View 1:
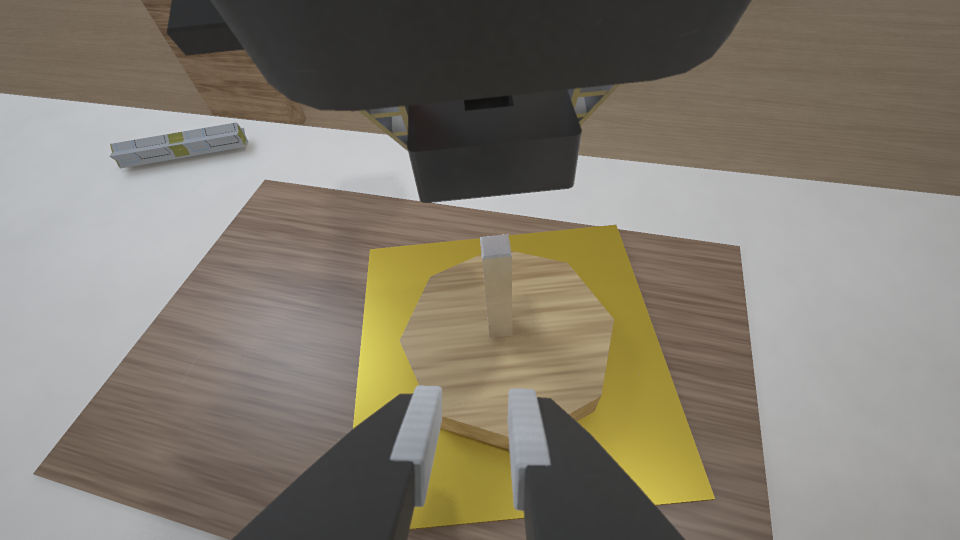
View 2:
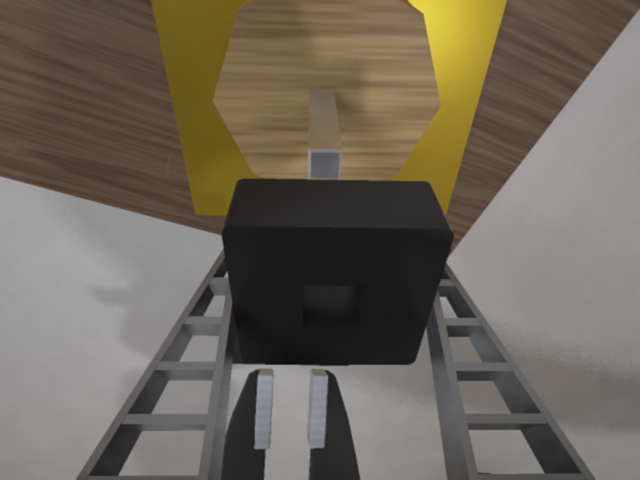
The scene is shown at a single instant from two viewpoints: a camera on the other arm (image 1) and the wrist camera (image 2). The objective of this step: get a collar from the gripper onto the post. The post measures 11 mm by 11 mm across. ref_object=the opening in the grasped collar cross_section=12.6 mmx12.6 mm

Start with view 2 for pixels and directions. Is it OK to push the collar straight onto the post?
Yes. It's lined up and straight, so push it straight on.

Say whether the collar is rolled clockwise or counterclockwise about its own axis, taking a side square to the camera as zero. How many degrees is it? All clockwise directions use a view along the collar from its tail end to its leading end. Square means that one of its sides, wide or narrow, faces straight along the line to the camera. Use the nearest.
5° clockwise
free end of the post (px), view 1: (495, 245)
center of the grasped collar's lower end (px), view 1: (490, 147)
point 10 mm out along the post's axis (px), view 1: (494, 226)
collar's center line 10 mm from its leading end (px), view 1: (488, 117)
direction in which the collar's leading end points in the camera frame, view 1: [0.06, 0.59, 0.80]
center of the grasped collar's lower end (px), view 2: (330, 254)
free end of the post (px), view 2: (324, 165)
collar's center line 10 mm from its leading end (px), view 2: (331, 283)
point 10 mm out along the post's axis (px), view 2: (325, 180)
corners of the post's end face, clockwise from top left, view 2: (311, 152), (339, 152), (338, 178), (310, 177)
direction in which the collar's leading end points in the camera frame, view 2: [-0.01, -0.62, 0.79]
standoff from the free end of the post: 44.5 mm
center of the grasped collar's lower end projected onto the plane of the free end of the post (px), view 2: (324, 166)
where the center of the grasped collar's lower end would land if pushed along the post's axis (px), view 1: (495, 245)

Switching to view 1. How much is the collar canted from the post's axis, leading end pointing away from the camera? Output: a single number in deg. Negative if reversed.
0
